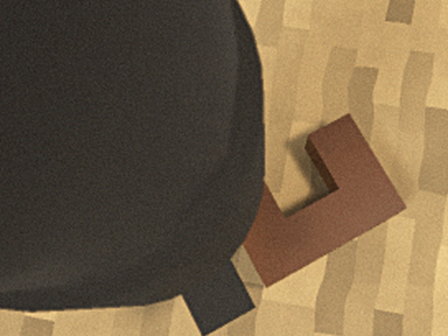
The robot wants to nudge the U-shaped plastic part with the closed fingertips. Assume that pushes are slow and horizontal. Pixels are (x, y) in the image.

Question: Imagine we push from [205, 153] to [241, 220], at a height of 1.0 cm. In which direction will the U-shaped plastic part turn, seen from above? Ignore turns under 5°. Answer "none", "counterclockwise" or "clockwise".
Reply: counterclockwise
